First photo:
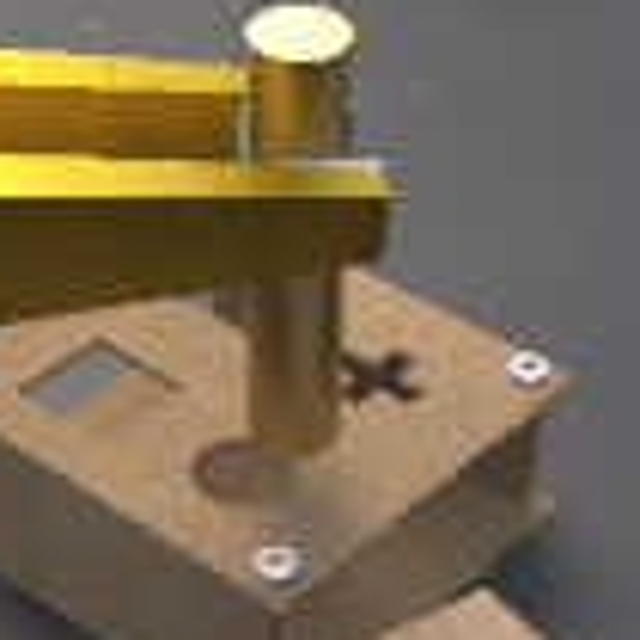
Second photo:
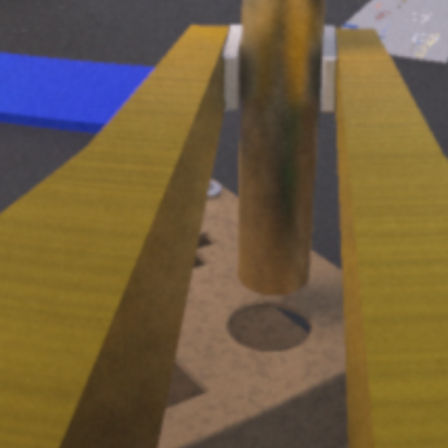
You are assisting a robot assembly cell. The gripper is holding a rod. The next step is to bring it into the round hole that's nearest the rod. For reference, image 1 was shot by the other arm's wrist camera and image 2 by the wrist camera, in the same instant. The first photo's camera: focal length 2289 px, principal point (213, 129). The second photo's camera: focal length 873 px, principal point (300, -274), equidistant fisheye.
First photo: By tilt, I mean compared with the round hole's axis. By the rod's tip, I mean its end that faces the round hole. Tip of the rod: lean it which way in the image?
Left

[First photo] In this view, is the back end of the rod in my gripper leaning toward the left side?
Yes

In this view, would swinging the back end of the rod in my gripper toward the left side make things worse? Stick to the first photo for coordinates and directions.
Yes

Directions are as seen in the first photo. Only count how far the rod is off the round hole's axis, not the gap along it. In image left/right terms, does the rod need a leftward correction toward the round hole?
Yes

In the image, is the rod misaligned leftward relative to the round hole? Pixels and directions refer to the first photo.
No

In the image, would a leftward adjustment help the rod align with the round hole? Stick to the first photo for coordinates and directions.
Yes

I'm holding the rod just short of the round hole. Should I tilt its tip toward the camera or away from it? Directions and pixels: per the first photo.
Toward the camera.

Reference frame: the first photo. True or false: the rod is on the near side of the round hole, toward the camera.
False

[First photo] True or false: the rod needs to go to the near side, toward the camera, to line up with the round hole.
True
